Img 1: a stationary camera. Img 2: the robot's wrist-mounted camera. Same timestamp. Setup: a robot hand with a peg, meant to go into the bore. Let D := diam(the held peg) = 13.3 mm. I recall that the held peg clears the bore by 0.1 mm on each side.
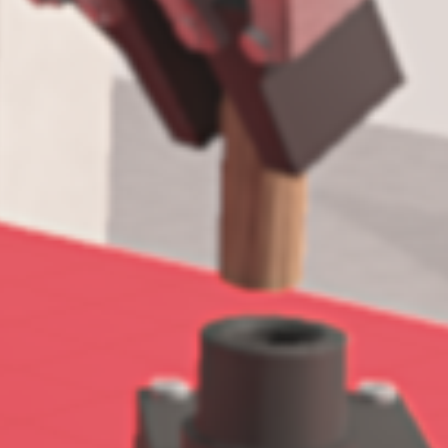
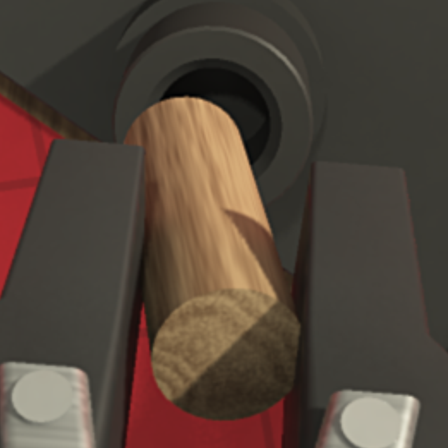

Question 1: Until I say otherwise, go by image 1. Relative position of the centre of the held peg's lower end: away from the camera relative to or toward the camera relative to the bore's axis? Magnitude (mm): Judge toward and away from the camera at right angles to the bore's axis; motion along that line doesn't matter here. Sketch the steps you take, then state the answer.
Image 1: tip at [259, 274], bore at [274, 331]
Image 2: tip at [182, 153], bore at [212, 127]
Let g be the gap along the axis, d the offset away from image 1's camera, and s the offset to the right in image 1
s ≈ -2.6 mm
In image 1 it looks 8.4 mm out along the axis: 0.97 g + 0.25 d = 8.4
In image 2 it looks -2.9 mm across the axis (right is positive): -0.81 d + 0.58 s = -2.9
Solving: g = 8.2 mm, d = 1.7 mm
Answer: Away, 1.7 mm
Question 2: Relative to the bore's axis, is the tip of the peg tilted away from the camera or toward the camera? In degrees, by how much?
Away, 11°
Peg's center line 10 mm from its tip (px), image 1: [262, 214]
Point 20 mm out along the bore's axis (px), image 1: [279, 202]
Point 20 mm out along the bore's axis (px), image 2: [205, 178]
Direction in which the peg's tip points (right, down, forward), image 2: [-0.12, -0.49, 0.86]
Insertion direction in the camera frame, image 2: [0.02, -0.37, 0.93]
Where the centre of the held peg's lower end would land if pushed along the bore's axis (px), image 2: [186, 133]
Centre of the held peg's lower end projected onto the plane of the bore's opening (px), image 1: [257, 327]
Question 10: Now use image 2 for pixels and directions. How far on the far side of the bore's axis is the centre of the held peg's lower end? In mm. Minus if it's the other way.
1.2
